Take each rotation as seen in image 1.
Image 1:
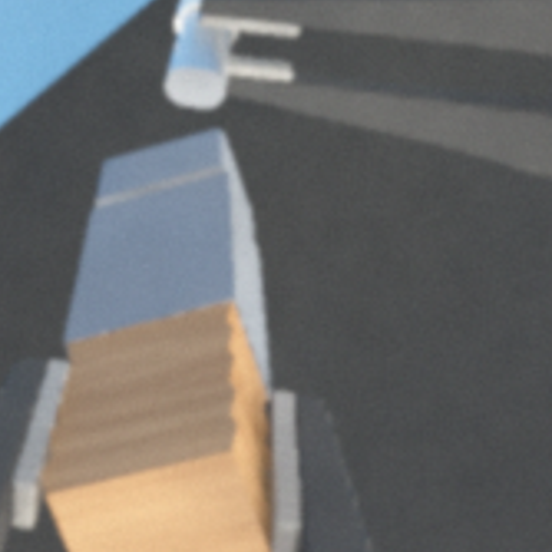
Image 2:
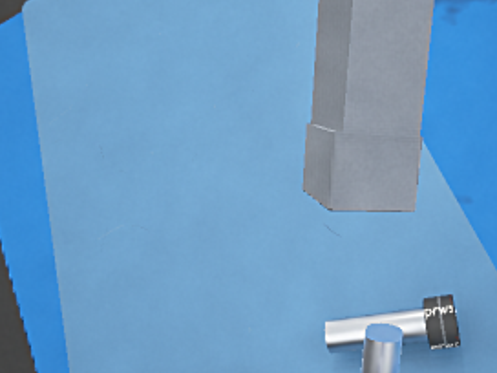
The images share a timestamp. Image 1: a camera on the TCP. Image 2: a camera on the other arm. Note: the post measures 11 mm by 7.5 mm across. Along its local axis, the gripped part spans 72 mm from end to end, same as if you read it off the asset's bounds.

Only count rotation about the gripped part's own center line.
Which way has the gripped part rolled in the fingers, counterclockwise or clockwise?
Counterclockwise

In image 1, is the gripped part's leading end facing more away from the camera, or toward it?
Away
